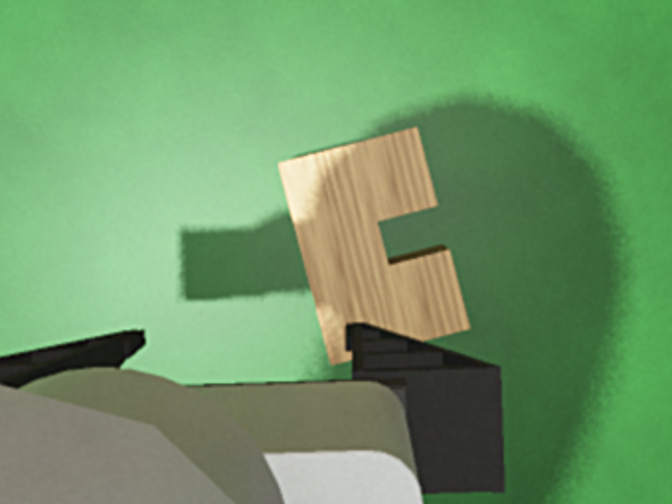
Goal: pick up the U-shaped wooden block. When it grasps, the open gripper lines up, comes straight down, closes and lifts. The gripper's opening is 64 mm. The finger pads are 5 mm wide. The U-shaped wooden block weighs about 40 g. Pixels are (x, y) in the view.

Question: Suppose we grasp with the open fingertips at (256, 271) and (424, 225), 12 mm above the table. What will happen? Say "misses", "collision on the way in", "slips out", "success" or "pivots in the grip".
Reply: success
